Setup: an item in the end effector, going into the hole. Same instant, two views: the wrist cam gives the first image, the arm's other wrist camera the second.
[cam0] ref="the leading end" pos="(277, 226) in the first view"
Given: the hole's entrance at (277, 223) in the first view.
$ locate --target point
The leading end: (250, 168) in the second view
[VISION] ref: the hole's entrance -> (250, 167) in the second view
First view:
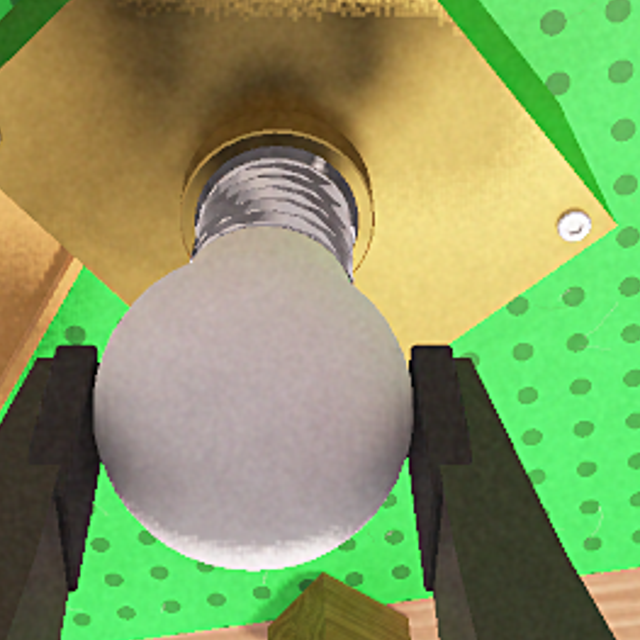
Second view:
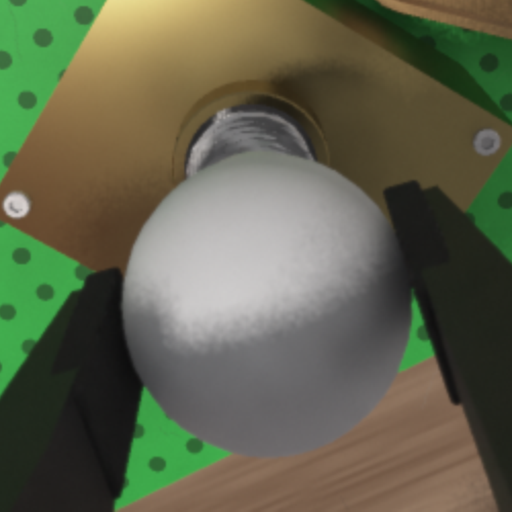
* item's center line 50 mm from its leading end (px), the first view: (255, 396)
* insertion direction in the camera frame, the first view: [0.00, -0.59, 0.81]
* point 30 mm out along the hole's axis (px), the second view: (249, 232)
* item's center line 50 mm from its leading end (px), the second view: (266, 287)
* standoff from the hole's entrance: 0.8 mm
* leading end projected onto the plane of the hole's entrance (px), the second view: (250, 167)
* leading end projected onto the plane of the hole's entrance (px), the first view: (277, 224)
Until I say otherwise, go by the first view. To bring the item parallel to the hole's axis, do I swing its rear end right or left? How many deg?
right, 3 degrees
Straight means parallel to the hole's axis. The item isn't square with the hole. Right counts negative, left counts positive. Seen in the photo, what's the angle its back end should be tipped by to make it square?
-3°
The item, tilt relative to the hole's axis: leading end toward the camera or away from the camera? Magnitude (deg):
0 degrees
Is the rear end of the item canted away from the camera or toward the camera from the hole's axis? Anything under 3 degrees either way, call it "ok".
ok
